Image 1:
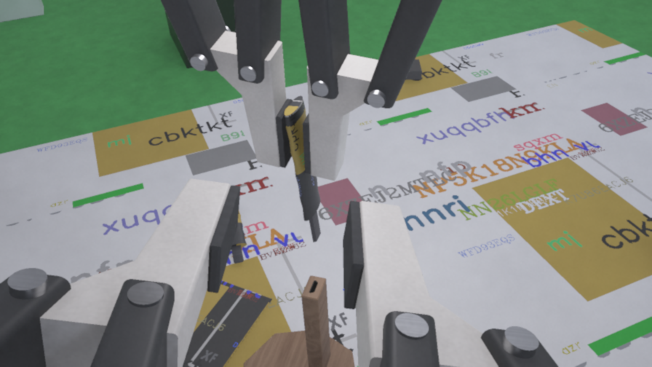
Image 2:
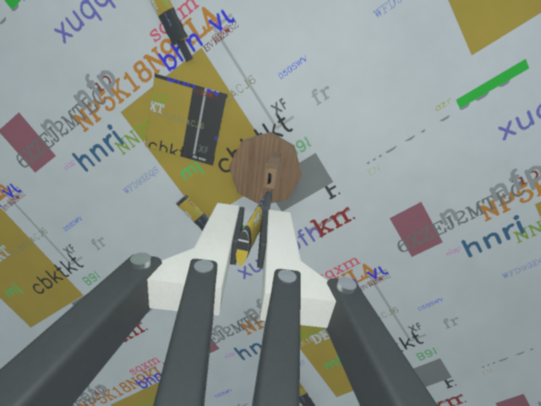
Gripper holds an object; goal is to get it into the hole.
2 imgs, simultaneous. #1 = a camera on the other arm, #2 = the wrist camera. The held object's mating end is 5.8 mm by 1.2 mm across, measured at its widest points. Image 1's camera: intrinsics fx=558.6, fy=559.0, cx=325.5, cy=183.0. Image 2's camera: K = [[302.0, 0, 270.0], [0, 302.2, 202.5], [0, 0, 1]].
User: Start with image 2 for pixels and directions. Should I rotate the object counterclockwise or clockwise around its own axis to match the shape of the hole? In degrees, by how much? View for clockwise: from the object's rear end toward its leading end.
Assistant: counterclockwise, 2 degrees

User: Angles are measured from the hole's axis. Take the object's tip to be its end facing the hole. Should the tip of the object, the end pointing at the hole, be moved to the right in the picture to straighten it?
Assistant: No

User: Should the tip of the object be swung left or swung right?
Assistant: It should be swung left.

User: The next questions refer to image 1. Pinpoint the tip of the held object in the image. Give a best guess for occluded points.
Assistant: (317, 237)

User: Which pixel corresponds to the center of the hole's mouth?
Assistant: (313, 286)

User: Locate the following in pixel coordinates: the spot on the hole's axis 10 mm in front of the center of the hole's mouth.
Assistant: (312, 268)

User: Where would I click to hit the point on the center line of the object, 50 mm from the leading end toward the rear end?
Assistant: (295, 114)

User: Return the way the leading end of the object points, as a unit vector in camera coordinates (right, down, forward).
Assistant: [0.12, 0.79, 0.60]

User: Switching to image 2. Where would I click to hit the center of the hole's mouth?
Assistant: (269, 178)

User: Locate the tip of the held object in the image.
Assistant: (271, 196)

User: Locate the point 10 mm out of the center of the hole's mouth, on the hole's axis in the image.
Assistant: (268, 183)

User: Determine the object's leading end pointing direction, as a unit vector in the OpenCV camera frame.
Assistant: [0.16, -0.32, 0.93]

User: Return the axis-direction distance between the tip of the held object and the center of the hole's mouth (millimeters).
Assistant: 28 mm

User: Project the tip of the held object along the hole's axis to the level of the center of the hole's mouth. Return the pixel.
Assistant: (274, 180)

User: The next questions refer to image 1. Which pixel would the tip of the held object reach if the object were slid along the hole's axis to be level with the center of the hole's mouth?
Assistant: (320, 289)
